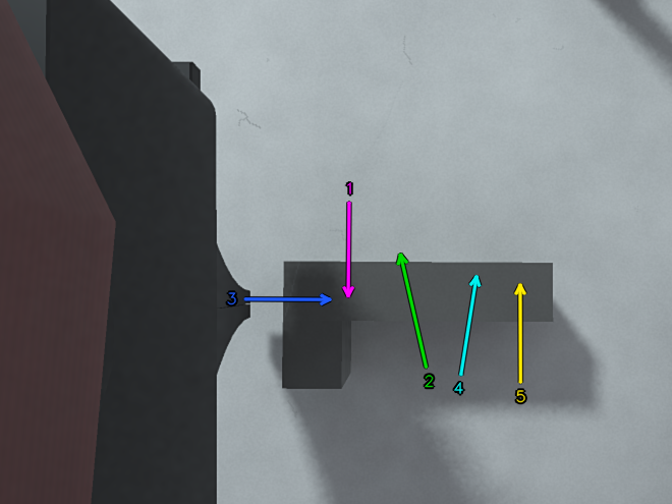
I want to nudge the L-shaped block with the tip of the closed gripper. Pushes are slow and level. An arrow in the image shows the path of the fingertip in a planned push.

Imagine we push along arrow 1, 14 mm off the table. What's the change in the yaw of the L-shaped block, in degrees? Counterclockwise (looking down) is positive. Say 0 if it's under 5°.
19
